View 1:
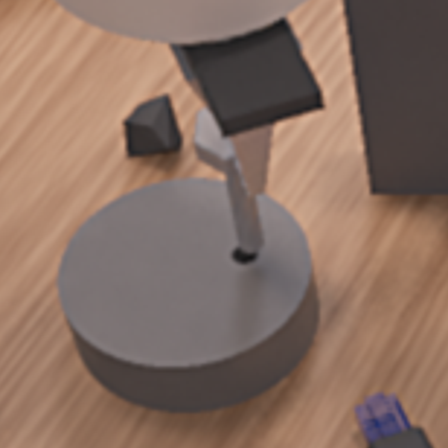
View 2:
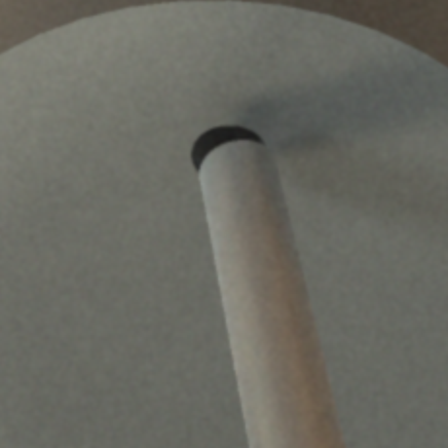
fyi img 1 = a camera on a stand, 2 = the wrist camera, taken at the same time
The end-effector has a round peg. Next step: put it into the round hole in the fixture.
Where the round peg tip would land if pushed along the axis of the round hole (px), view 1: (253, 253)
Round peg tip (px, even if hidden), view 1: (251, 243)
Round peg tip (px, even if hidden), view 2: (236, 163)
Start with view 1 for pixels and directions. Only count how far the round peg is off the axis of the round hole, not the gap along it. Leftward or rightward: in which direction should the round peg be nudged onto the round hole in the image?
Leftward
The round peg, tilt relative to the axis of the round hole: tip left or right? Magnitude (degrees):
Left, 1°
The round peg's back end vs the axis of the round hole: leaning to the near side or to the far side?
Near side
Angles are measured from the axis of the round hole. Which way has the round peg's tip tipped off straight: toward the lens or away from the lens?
Away from the lens, by 10°.
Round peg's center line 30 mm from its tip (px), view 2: (291, 420)
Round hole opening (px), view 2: (230, 155)
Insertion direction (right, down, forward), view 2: [0.00, -0.53, 0.85]
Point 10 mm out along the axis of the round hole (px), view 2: (226, 228)
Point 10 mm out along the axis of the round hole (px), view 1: (238, 228)
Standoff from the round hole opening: 3.9 mm
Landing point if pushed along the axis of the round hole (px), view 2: (238, 136)
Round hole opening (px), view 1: (244, 254)
